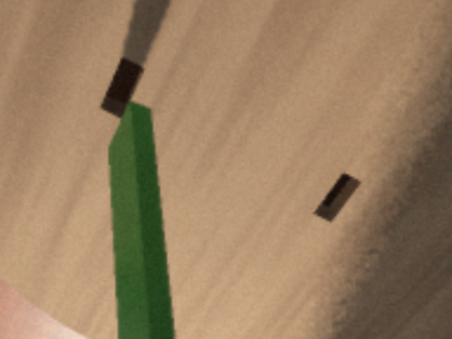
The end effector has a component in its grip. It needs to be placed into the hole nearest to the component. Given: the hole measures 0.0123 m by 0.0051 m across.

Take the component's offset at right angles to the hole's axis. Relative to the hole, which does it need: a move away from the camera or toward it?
toward
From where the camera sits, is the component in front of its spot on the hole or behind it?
behind
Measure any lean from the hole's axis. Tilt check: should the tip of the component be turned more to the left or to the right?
right
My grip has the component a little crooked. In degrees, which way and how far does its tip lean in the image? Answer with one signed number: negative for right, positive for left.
10°
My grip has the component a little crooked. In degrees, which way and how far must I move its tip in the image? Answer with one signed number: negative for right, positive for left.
-10°
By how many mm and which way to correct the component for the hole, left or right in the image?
3.0 mm left
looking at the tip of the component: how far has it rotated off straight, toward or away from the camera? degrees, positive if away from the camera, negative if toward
-5°
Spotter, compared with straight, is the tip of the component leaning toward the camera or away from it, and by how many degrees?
Toward the camera, 5°
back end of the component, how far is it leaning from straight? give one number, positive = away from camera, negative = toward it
+5°
